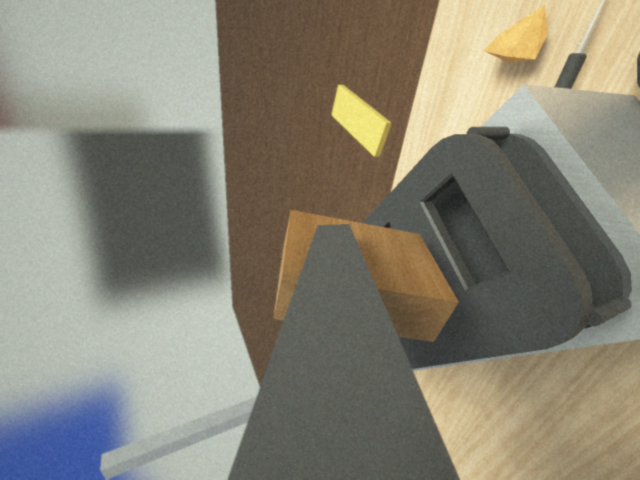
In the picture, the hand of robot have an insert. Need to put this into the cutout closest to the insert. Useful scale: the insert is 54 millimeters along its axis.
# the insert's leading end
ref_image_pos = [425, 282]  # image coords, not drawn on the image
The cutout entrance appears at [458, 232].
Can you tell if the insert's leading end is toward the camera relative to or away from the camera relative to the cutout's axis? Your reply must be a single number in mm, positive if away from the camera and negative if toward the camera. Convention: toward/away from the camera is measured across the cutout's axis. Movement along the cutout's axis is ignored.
6
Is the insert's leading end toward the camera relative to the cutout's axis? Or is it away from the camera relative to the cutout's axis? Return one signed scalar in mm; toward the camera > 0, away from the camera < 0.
-6
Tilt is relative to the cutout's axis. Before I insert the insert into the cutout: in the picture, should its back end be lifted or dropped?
Dropped
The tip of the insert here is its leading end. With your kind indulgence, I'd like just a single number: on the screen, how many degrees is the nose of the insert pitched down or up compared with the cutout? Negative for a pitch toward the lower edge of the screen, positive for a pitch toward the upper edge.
-22°
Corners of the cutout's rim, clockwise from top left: [421, 202], [451, 176], [506, 271], [466, 288]
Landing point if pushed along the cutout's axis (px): [459, 272]
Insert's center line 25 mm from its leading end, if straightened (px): [371, 297]
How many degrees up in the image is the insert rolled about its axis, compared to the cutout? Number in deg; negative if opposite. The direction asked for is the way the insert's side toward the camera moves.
30
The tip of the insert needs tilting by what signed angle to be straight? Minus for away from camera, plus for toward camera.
-14°
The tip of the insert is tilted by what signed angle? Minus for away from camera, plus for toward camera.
+14°
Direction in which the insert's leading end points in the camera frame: [0.98, 0.17, 0.12]
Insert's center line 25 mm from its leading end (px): [362, 271]
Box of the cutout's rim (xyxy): [421, 176, 506, 288]
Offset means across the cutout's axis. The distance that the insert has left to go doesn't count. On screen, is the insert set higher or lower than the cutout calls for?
lower
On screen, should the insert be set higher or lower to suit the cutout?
higher
